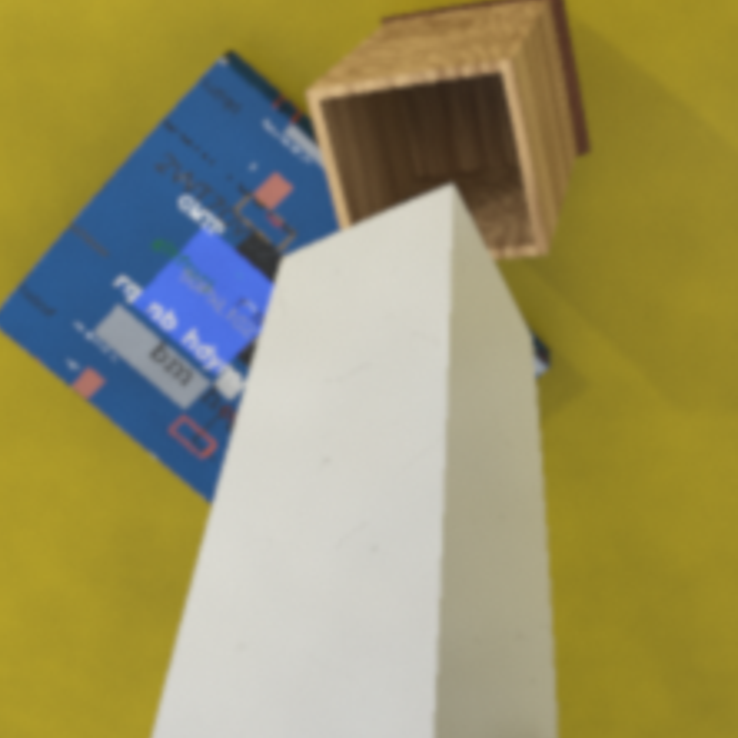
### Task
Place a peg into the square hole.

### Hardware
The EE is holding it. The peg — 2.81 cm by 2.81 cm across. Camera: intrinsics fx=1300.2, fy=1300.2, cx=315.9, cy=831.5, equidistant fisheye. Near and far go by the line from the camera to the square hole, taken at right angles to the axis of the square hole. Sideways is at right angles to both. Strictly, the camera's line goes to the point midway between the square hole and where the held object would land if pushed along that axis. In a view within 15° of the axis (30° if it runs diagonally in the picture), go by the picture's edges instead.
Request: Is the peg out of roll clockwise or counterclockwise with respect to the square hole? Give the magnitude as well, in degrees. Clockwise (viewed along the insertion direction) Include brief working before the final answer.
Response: Across its leading end, its midline runs from (327, 330) to (494, 262)
Matched to the square hole, that would run from (319, 312) to (501, 281)
So it's rolled about 14° counterclockwise
So: Counterclockwise, 14°
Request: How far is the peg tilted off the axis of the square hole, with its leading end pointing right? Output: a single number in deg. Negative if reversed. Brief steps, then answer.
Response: Leading end at (409, 296)
50 mm back along its center line: (392, 477)
If it were straight, that would be at (330, 451)
The difference has a component of 66.9 px right
At about 8.35 px/mm, that's 66.9 / 8.35 = 8.0 mm
Its rear end leans asin(8.0 / 50) = 9° that way, so its leading end points left
So: -9
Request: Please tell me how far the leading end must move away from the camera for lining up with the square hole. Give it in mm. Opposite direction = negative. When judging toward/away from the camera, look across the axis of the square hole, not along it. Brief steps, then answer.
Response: Leading end at (409, 296), square hole at (428, 170)
Gap along the axis ≈ 33.1 mm
Pushed straight in, it lands at (444, 227)
Its miss has a component of 41.8 px away from the camera
Scale that way ≈ 5.32 px/mm
Offset = 41.8 / 5.32 = 7.9 mm
So: -7.9
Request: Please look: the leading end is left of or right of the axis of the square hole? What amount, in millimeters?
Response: Right, 7.2 mm
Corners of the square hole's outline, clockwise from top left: (318, 99), (502, 71), (535, 245), (360, 265)
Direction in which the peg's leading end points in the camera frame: [0.10, -0.76, 0.64]
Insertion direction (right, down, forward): [0.24, -0.70, 0.67]
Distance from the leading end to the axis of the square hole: 10.6 mm
